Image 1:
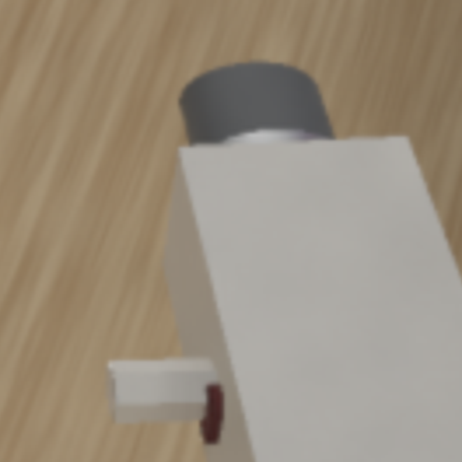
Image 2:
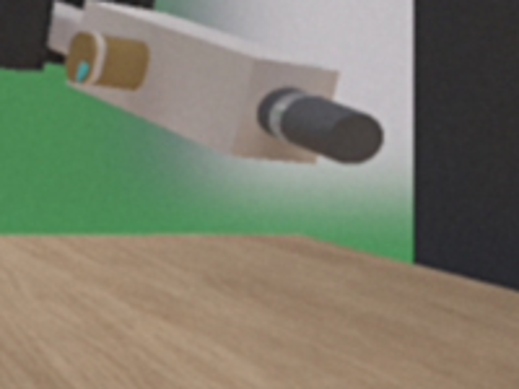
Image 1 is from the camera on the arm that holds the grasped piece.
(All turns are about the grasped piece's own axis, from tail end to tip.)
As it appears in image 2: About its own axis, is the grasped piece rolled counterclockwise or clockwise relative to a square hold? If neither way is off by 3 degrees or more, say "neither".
clockwise

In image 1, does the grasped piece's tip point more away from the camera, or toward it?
away
